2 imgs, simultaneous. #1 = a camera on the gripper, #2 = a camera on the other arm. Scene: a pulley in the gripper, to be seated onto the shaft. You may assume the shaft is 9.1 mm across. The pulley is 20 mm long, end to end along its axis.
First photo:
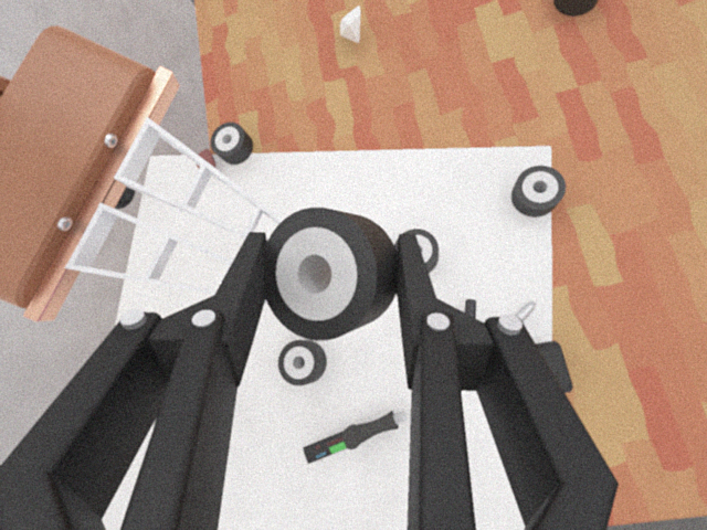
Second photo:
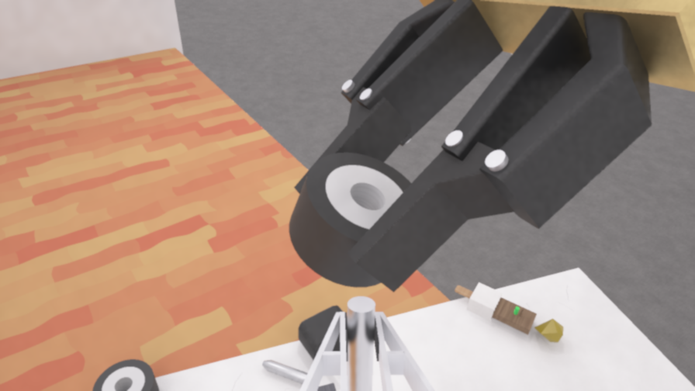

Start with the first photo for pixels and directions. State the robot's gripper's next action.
Tilt the pulley's back end 27° to the right and 9° toward the top of the picture, pivoting on its leading end. Shift the pulley 3 mm to the left and 5 mm toward the bottom of the picture. Then push it straight on.
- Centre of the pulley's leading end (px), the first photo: [346, 270]
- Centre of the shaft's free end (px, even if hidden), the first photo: [337, 290]
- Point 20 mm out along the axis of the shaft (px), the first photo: [337, 286]
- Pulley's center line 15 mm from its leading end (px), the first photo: [322, 273]
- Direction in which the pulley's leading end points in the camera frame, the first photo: [0.42, -0.03, 0.91]
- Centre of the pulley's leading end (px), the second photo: [345, 238]
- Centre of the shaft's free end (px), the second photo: [361, 304]
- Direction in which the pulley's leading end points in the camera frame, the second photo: [-0.33, 0.69, 0.65]
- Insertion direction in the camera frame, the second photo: [-0.01, 0.93, 0.36]
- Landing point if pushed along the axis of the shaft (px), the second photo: [344, 303]
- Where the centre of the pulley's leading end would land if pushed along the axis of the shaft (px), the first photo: [344, 277]
